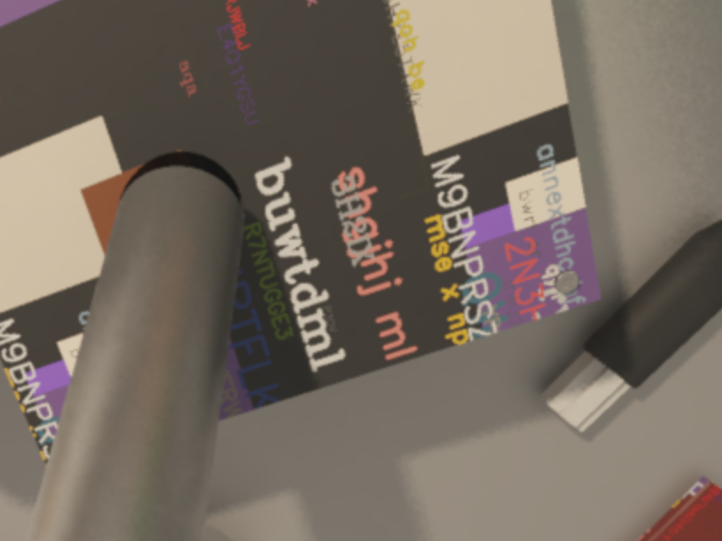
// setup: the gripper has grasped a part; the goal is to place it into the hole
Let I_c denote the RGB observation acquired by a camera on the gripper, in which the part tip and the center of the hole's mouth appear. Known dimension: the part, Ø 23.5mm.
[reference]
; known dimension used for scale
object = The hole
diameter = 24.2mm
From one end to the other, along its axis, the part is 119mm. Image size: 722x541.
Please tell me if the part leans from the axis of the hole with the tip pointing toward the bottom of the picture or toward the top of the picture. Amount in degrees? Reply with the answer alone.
up, 26 degrees

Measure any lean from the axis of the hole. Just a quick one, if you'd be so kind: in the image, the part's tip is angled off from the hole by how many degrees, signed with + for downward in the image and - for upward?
-26°

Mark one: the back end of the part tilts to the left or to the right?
left

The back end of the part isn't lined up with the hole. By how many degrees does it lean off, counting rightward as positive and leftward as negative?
-5°
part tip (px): (179, 224)
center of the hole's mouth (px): (180, 219)
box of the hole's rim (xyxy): [116, 151, 244, 282]
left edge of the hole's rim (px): (116, 218)
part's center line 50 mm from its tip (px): (139, 420)
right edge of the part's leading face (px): (243, 228)

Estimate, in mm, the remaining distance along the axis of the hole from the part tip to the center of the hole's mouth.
Unclear when looking along the axis: roughly 1 to 20 mm. A look from the side would settle it.
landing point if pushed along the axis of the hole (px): (180, 219)
